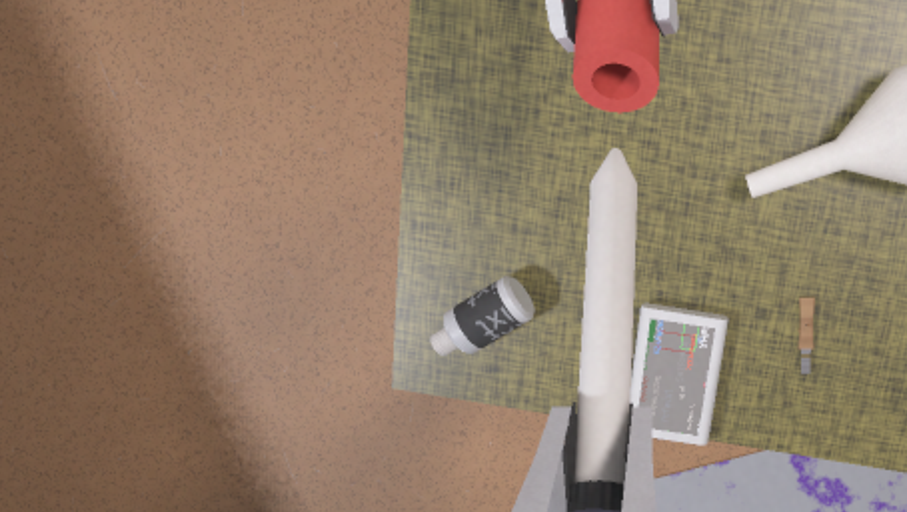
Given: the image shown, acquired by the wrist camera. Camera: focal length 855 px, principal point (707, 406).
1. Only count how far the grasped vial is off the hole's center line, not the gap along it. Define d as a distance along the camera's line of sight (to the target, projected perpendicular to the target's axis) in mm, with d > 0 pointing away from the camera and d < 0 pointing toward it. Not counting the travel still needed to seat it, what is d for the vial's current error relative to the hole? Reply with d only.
-4.0
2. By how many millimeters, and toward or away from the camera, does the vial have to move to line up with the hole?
4.0 mm away from the camera.
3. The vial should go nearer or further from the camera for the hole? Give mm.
Further, 4.0 mm.
